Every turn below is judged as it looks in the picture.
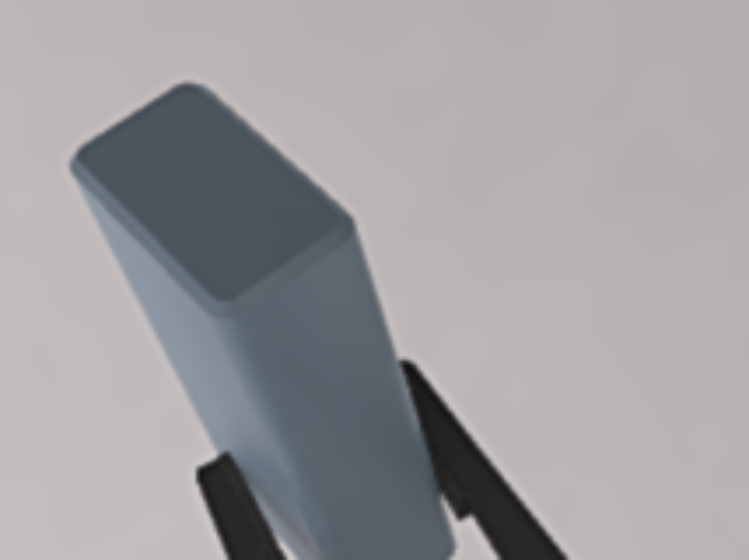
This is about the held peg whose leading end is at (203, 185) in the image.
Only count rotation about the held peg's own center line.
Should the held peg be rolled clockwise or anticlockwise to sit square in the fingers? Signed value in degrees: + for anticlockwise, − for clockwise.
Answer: -11

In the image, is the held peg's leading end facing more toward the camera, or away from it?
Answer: toward
